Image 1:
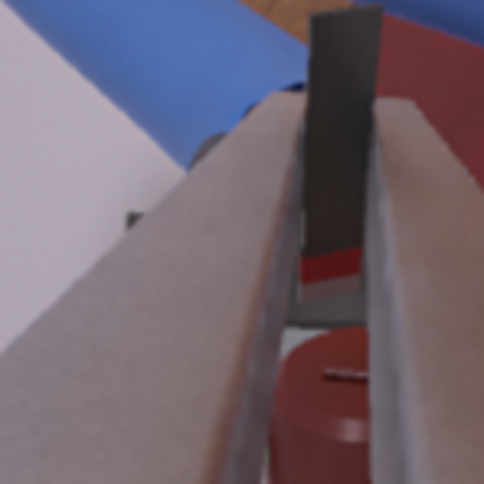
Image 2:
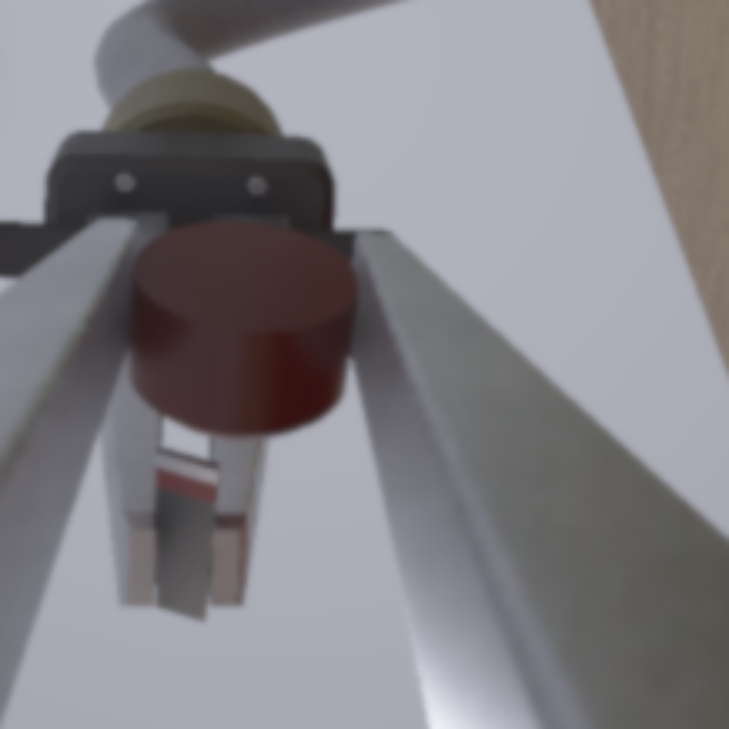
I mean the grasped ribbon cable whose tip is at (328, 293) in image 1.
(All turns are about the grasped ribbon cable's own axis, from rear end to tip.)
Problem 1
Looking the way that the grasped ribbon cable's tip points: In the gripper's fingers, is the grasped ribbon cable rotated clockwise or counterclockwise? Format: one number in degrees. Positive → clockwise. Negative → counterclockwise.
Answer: -17
